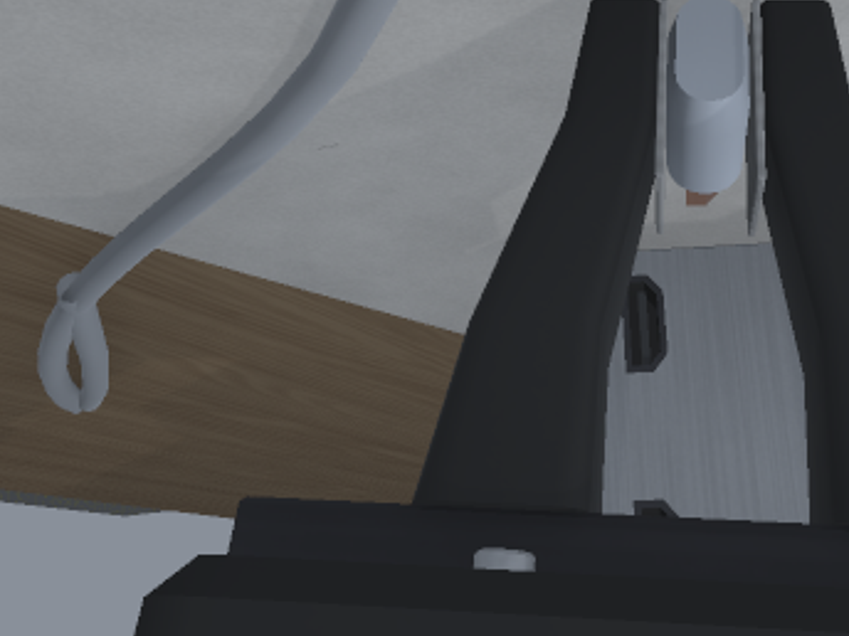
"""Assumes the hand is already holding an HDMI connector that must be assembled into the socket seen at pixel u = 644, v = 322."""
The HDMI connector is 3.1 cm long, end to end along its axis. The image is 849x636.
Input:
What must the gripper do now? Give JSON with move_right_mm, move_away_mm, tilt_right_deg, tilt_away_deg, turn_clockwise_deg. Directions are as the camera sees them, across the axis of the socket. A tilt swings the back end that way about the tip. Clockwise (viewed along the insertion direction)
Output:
{"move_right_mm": -7.0, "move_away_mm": -11.4, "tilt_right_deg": 2, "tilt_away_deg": -2, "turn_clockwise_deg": -6}
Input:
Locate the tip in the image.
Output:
[702, 161]
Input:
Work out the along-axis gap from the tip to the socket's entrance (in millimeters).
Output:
45.1
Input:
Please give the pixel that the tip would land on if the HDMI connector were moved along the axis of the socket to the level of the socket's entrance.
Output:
[688, 263]
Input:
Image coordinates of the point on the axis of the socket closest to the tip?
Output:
[645, 233]
